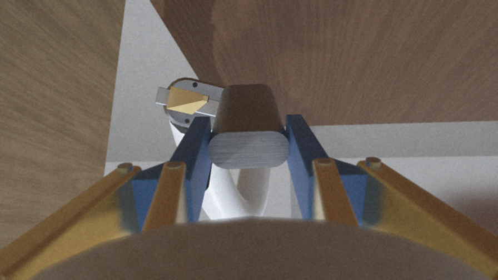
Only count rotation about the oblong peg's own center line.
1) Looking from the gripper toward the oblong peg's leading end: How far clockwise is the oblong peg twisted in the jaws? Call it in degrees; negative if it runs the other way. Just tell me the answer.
0
